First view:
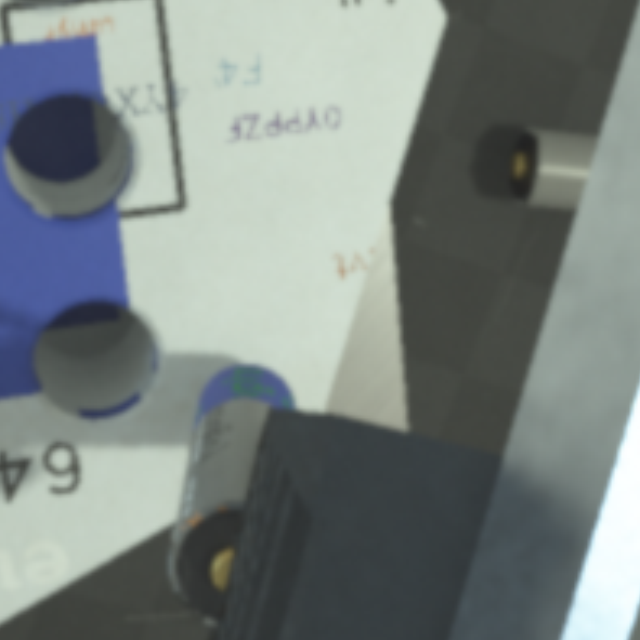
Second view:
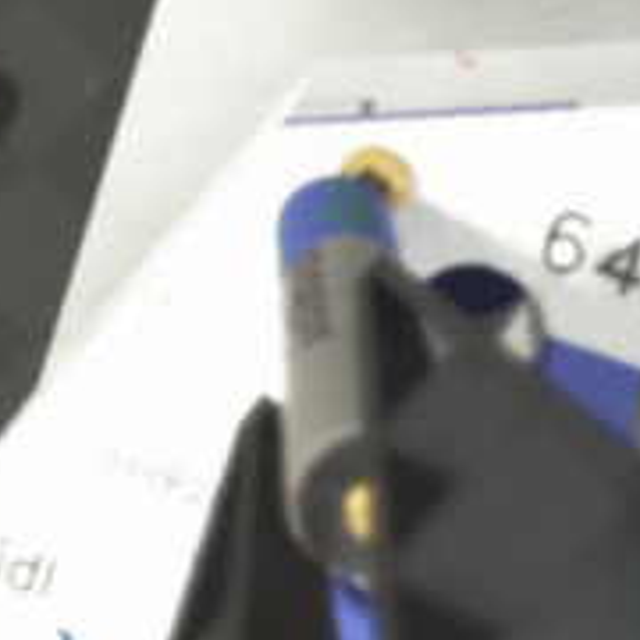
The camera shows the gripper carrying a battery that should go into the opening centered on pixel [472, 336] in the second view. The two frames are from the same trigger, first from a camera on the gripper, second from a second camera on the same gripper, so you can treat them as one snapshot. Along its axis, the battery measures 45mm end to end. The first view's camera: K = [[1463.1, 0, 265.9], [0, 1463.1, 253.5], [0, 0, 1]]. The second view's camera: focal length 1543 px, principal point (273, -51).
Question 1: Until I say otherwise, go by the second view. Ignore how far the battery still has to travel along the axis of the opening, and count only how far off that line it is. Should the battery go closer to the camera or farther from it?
Farther

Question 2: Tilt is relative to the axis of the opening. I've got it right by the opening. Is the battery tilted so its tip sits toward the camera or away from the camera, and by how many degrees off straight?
Tip toward the camera, 5°

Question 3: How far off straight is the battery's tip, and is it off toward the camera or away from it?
5°, toward the camera

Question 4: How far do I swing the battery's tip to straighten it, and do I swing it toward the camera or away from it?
5°, away from the camera

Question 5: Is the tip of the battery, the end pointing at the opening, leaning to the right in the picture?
No

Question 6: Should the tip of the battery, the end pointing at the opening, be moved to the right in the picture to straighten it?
Yes

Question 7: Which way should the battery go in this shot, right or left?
It should go right.

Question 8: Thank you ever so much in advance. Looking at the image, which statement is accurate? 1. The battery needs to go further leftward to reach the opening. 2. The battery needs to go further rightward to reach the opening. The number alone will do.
2
